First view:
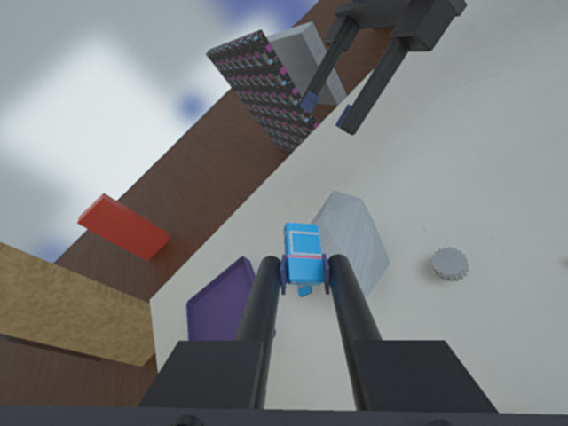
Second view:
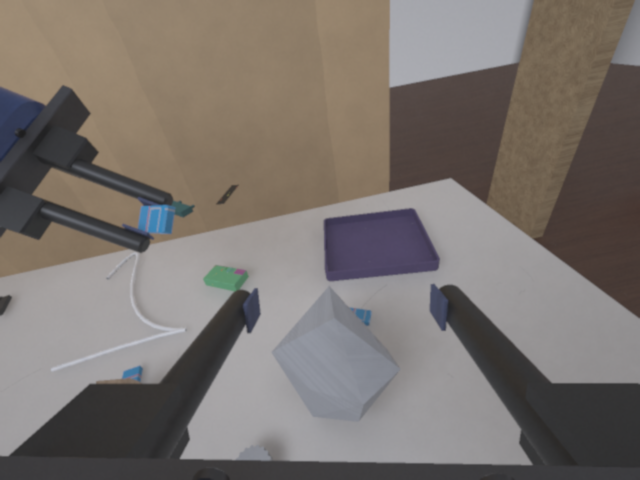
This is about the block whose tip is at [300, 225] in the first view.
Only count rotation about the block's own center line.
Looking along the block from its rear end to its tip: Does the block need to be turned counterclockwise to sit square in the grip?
Yes
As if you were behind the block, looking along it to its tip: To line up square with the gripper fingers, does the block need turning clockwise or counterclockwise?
Counterclockwise
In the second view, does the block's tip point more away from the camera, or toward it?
Toward
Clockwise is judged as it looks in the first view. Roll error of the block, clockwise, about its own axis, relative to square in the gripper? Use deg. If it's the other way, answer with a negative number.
+18.4
